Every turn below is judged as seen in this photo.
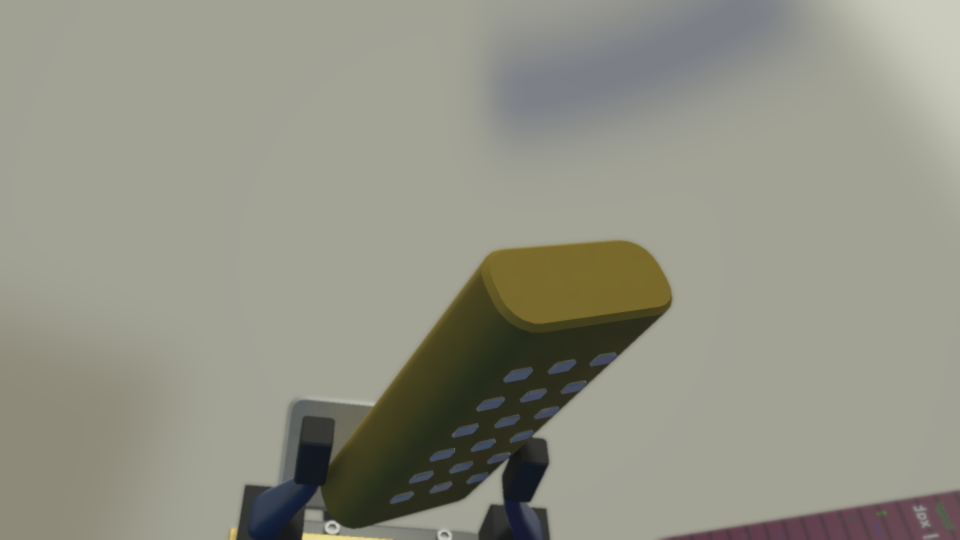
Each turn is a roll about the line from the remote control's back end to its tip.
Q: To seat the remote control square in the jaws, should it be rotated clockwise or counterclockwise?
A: Clockwise
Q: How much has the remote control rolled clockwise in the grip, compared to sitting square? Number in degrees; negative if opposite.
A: -23.5
